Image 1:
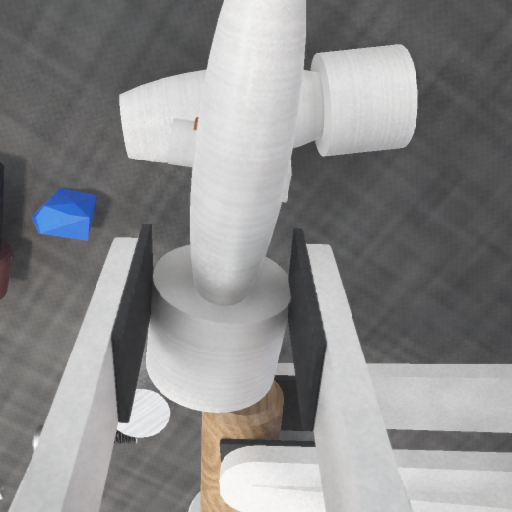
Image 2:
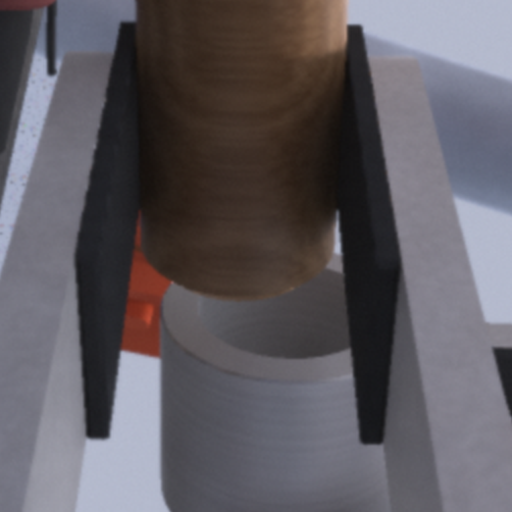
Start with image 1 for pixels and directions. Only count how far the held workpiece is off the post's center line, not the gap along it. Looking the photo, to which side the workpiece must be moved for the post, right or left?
Right

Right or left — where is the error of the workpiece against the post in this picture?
Left

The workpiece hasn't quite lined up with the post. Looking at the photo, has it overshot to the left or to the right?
It has overshot to the left.

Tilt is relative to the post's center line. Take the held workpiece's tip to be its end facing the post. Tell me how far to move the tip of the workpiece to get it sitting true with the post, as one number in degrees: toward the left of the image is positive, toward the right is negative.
-6°

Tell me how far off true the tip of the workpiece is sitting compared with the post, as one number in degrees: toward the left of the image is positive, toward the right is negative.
6°

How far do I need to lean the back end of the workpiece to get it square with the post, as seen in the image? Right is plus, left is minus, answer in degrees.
-6°

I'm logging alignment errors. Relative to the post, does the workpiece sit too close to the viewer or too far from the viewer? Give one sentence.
It sits too close to the viewer.
